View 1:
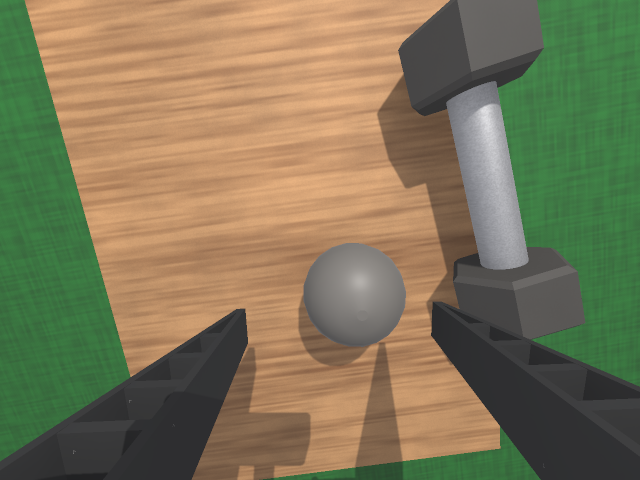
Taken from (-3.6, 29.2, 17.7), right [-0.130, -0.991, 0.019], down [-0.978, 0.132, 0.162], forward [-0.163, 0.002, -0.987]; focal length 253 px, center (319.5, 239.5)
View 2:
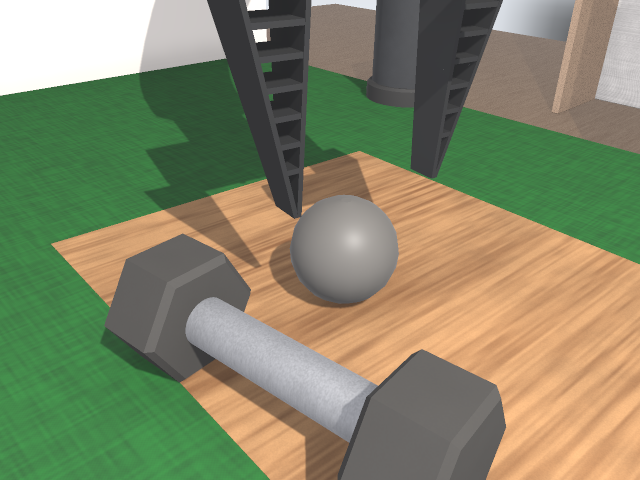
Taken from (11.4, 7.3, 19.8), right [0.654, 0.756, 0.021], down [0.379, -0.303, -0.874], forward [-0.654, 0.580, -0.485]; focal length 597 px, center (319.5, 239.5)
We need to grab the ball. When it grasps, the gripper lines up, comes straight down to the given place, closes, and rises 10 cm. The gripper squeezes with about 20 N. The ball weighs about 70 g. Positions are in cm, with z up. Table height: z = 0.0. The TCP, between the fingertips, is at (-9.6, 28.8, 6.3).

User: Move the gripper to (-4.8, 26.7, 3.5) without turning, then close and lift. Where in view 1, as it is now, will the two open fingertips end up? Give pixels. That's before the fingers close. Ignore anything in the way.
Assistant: (282, 216) and (441, 211)

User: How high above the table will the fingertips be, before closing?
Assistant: 3.5 cm

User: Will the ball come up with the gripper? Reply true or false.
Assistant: false

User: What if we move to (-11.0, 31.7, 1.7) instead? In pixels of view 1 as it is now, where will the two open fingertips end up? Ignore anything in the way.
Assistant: (226, 316) and (360, 311)

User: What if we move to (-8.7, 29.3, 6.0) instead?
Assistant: (235, 306) and (418, 299)

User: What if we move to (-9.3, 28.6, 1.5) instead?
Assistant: (268, 285) and (402, 280)

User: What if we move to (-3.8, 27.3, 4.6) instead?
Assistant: (264, 200) and (439, 195)

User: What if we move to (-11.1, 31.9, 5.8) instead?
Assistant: (194, 355) and (370, 348)

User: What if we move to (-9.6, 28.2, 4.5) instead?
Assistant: (265, 308) and (427, 302)

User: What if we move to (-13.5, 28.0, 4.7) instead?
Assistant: (280, 373) and (437, 367)

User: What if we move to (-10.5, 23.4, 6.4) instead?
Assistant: (361, 329) and (545, 322)
